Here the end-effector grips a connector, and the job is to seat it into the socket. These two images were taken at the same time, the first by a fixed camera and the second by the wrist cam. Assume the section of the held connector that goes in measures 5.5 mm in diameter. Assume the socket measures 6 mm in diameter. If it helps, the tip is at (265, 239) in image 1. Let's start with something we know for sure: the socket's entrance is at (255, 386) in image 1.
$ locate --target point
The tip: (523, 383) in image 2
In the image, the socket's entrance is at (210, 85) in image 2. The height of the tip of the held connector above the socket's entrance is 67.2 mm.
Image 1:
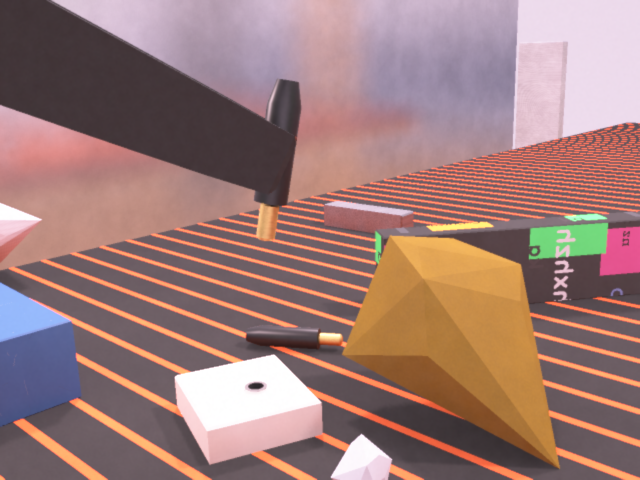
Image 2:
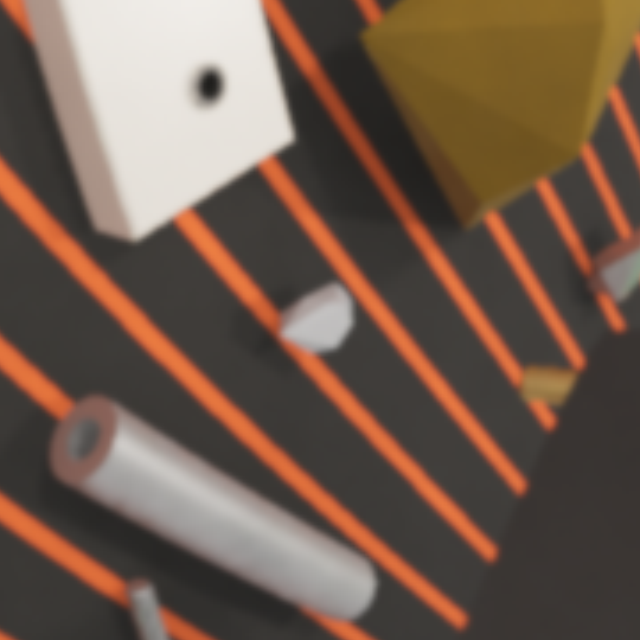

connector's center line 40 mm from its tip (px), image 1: (284, 101)
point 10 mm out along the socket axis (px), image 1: (254, 361)
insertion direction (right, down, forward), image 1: [0.03, 0.97, 0.26]
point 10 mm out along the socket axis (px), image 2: (245, 89)
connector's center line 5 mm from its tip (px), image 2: (553, 386)
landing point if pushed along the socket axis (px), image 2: (238, 302)
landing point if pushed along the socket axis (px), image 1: (275, 445)
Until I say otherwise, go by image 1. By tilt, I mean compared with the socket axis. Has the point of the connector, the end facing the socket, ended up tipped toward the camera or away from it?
Toward the camera
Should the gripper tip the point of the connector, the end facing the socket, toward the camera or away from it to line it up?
Away from it
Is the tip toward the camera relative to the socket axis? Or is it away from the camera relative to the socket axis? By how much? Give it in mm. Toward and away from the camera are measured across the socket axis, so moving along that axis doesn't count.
toward, 42.3 mm
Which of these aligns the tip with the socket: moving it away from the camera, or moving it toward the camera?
away
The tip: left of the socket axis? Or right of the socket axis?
right
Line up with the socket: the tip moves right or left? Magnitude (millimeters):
left, 5.6 mm
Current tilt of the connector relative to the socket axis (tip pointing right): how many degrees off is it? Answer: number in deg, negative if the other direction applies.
-11
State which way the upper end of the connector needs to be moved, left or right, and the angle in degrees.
Left, 11 degrees
